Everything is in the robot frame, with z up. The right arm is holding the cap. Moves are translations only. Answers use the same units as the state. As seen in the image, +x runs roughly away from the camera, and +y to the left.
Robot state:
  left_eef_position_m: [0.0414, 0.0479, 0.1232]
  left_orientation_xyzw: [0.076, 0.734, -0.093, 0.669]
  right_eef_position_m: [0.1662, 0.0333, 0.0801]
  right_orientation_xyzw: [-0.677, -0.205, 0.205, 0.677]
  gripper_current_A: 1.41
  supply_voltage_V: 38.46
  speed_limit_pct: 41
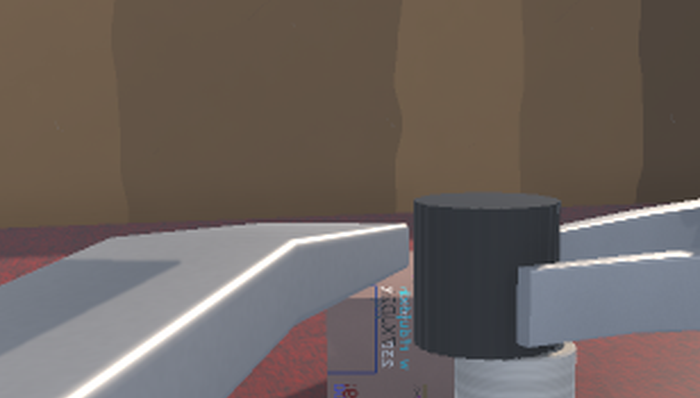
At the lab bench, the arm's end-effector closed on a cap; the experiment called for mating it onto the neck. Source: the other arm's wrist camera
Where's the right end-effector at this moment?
[0.1662, 0.0333, 0.0801]

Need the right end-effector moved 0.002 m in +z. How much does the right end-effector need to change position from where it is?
[0.0000, 0.0000, 0.0020]
